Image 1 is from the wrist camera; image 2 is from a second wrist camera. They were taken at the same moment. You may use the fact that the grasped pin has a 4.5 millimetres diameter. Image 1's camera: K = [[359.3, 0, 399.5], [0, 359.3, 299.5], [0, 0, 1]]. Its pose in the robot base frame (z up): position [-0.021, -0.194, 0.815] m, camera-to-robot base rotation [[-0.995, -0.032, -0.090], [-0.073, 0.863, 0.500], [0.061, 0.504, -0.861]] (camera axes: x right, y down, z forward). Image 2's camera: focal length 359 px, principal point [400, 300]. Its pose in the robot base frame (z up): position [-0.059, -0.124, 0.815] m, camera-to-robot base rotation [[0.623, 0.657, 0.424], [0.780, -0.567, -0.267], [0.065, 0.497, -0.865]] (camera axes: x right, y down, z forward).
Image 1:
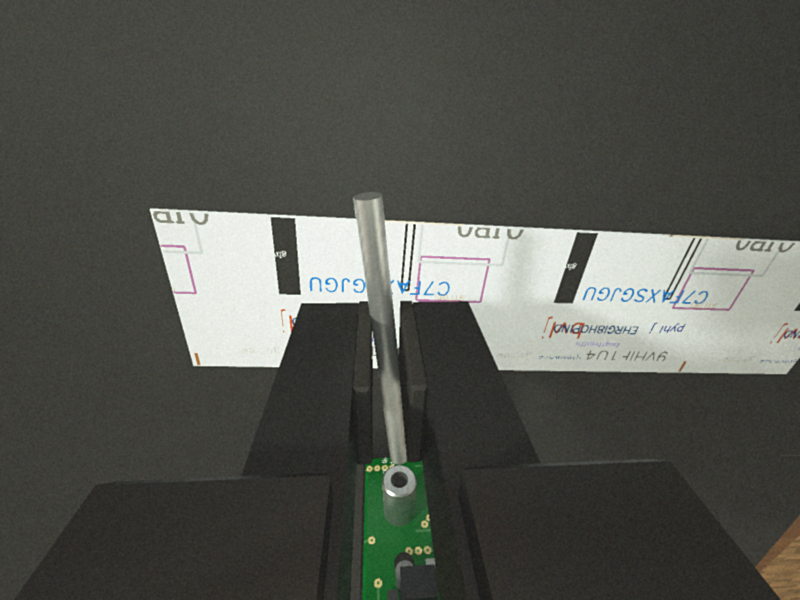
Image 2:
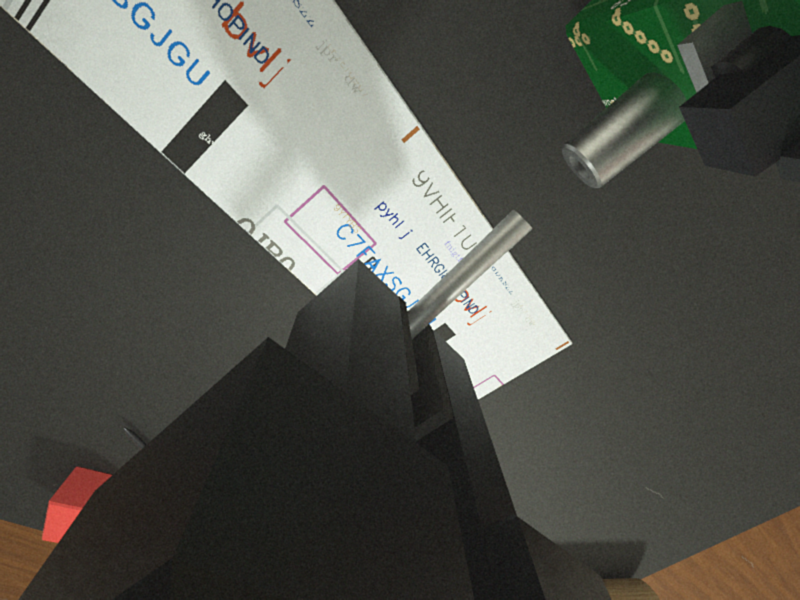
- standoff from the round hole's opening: 11.5 mm
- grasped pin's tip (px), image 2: [522, 219]
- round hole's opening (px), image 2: [579, 168]

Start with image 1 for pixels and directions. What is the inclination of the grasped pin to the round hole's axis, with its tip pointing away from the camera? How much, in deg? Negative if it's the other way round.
1
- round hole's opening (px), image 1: [399, 479]
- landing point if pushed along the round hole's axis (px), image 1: [399, 484]
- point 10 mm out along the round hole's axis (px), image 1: [399, 455]
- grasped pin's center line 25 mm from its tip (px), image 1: [390, 381]
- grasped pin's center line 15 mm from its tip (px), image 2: [457, 280]
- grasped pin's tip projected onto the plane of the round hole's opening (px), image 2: [583, 169]
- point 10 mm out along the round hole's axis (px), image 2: [527, 210]
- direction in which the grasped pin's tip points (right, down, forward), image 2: [0.68, -0.67, -0.31]

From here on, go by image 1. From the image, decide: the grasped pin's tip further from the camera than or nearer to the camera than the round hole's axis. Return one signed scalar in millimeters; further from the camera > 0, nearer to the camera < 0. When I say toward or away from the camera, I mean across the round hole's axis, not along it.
-1.2

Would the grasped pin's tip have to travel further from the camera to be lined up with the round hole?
yes
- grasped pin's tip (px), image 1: [399, 456]

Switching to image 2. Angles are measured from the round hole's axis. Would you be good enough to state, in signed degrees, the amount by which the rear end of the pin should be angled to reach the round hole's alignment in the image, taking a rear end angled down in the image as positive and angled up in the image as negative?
-4°

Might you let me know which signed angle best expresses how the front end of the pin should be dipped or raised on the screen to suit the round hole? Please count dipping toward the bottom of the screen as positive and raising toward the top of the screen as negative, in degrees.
+4°
